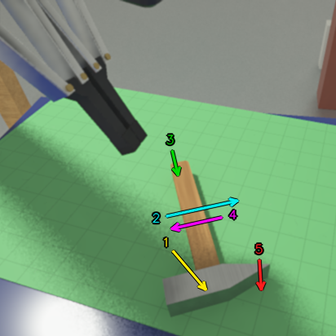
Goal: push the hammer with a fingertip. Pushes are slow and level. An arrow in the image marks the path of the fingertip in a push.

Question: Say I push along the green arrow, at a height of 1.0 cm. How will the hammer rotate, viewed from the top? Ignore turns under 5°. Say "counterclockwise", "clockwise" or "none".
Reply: none
